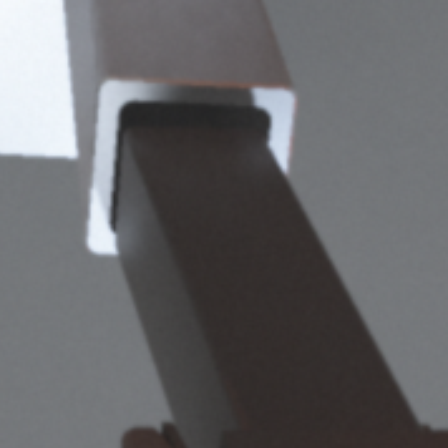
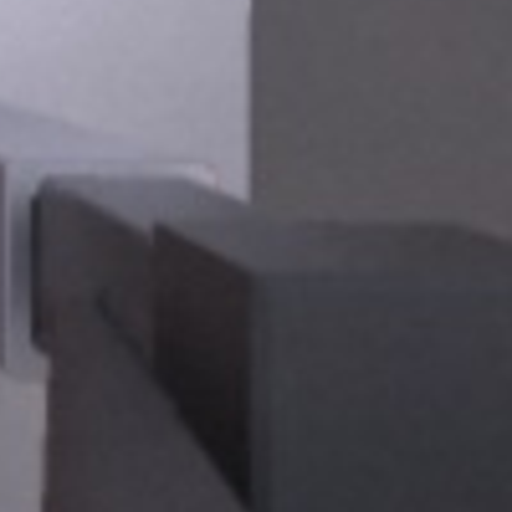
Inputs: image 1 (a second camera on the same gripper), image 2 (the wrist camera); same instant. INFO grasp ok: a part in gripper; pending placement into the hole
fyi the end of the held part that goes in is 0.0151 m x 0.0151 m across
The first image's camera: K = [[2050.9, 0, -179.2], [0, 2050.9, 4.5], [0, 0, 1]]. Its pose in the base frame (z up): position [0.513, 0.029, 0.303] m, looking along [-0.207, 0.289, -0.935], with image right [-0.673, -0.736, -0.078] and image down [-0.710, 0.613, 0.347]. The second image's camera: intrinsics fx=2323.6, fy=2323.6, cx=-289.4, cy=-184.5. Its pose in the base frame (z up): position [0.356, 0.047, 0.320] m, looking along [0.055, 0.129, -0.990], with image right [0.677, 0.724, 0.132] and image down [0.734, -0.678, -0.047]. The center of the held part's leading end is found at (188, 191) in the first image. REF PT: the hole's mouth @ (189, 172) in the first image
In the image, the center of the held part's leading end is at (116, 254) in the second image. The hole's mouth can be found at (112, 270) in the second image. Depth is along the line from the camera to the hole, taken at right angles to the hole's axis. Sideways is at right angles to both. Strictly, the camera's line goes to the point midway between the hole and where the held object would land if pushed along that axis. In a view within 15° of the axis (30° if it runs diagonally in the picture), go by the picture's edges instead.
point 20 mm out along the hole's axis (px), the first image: (207, 258)
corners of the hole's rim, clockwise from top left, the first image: (118, 99), (273, 107), (258, 244), (107, 236)
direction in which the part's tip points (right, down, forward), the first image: [-0.02, -0.36, 0.93]
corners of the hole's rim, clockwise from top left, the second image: (31, 186), (194, 185), (193, 355), (30, 356)
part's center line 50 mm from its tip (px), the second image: (252, 341)
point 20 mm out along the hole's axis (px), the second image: (181, 303)
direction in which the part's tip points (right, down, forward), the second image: [-0.03, 0.06, 1.00]
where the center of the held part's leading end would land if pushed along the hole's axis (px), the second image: (113, 252)
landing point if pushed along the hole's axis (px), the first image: (187, 187)
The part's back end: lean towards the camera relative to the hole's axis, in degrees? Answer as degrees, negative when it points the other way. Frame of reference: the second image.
5
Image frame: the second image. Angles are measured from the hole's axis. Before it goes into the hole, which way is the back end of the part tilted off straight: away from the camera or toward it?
The back end is tilted 5° toward the camera.
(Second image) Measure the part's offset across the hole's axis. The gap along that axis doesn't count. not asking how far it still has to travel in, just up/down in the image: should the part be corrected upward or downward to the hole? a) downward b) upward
a
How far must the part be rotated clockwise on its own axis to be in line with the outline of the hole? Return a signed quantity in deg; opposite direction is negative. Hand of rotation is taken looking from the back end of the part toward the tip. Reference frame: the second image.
0
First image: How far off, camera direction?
1.7 mm too far from the camera.
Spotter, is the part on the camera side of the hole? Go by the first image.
No
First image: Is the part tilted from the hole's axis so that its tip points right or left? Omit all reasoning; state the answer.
left
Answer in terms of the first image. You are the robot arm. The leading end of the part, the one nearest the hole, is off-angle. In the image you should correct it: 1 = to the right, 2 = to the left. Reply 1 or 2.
1
